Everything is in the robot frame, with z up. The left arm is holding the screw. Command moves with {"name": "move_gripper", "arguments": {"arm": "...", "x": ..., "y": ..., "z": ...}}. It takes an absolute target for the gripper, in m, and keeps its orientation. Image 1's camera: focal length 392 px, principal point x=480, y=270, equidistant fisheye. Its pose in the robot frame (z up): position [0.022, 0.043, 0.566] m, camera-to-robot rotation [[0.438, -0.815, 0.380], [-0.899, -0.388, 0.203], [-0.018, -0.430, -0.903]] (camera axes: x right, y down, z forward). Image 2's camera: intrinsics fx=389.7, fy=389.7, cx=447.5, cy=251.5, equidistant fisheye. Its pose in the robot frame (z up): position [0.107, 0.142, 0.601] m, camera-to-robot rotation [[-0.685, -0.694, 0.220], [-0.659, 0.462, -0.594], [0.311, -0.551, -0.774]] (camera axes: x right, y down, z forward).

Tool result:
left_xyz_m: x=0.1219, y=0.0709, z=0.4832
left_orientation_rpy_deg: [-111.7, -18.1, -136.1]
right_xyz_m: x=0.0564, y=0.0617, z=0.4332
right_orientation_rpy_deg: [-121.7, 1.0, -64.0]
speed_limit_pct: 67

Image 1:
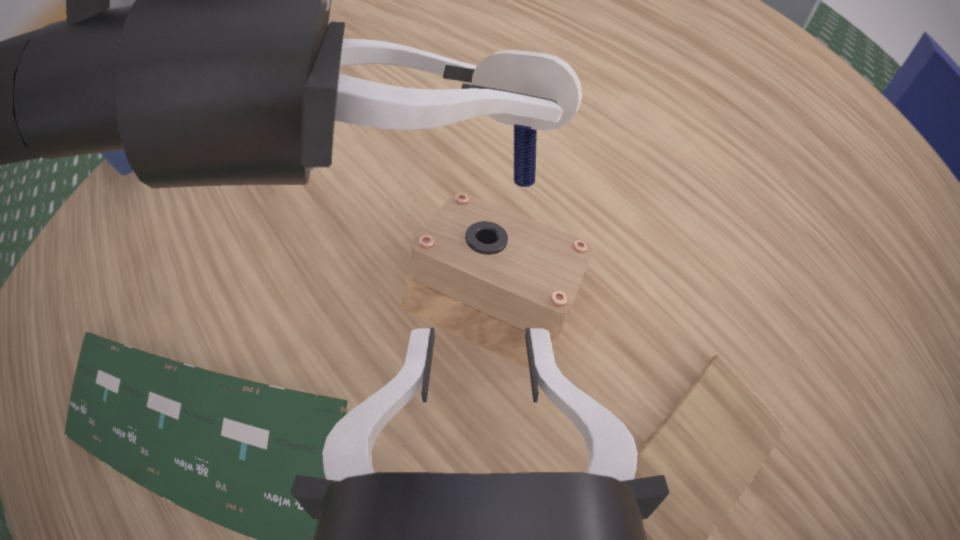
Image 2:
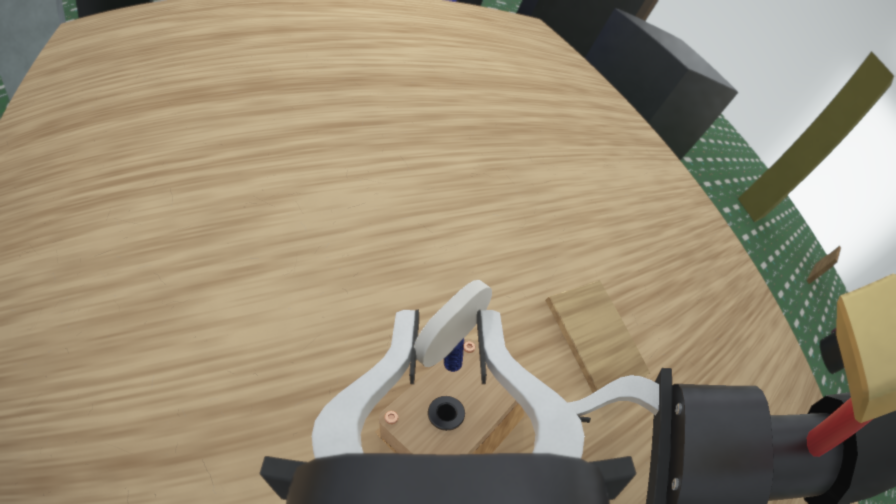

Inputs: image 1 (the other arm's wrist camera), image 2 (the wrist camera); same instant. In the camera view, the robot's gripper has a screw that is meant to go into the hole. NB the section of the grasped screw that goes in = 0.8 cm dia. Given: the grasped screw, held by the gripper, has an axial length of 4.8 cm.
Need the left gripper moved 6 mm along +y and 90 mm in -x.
{"name": "move_gripper", "arguments": {"arm": "left", "x": 0.0319, "y": 0.0769, "z": 0.4832}}
